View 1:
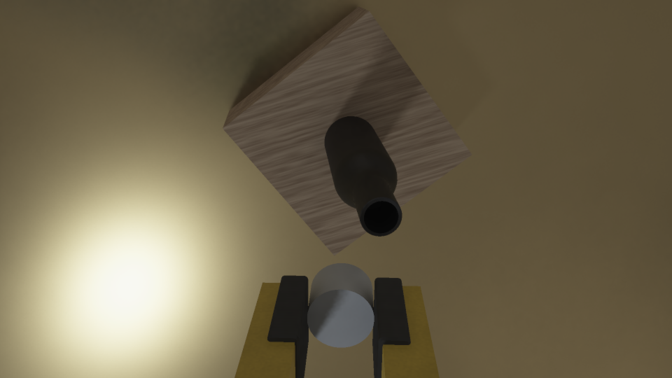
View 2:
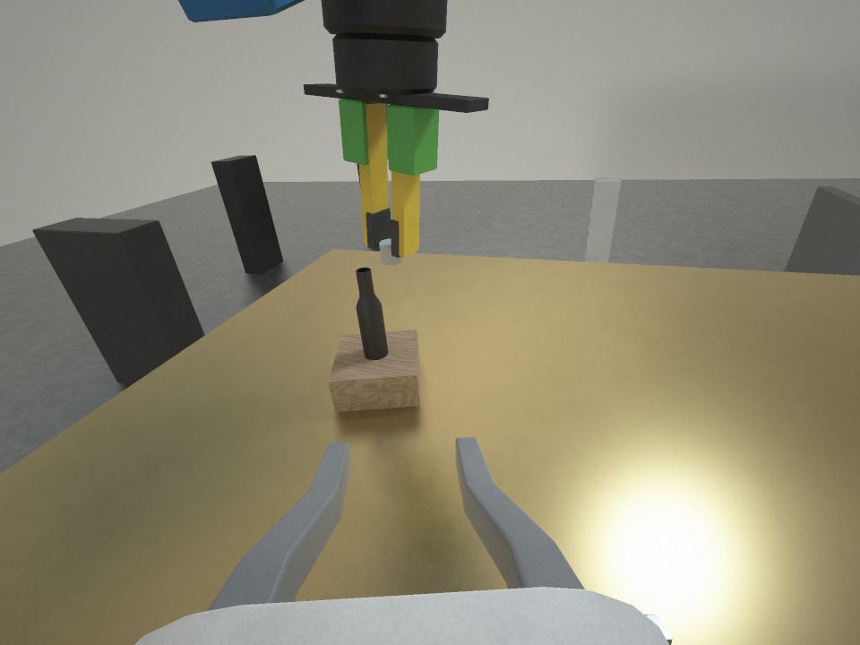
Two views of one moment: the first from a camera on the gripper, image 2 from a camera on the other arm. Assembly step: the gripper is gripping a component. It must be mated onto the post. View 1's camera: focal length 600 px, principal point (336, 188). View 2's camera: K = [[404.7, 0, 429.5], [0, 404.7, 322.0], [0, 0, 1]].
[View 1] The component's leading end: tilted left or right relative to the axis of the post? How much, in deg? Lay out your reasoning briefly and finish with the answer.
Leading end at (341, 290)
10 mm back along its center line: (340, 309)
If it were straight, that would be at (345, 309)
The difference has a component of 4.4 px left
At about 3.94 px/mm, that's 4.4 / 3.94 = 1.1 mm
Its tail end leans asin(1.1 / 10) = 6° that way, so its leading end points right
=> Right, 6 degrees
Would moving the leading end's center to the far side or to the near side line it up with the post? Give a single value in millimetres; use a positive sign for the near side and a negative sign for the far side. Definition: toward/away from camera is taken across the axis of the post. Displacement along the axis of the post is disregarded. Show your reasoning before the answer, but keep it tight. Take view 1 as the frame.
View 1: leading end at (341, 290), post at (381, 217)
View 2: leading end at (391, 260), post at (363, 270)
Let g be the gap along the axis, d the offset away from view 1's camera, and s the offset to the right in view 1
s ≈ -15.4 mm
In view 1 it looks 14.2 mm out along the axis: 0.41 g + 0.9 d + 0.11 s = 14.2
In view 2 it looks 4.1 mm out along the axis: 0.93 g + 0.31 d + 0.19 s = 4.1
Solving: g = 2.0 mm, d = 16.8 mm
=> 16.8
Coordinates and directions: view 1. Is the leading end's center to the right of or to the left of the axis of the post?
Left
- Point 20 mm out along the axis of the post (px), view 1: (394, 250)
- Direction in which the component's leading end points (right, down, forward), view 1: [0.03, -0.34, 0.94]
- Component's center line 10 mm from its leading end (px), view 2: (390, 248)
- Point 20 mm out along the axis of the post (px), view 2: (359, 244)
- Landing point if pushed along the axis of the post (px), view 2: (391, 263)
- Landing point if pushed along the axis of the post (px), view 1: (341, 286)
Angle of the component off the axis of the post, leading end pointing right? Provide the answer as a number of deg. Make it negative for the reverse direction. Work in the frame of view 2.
-5
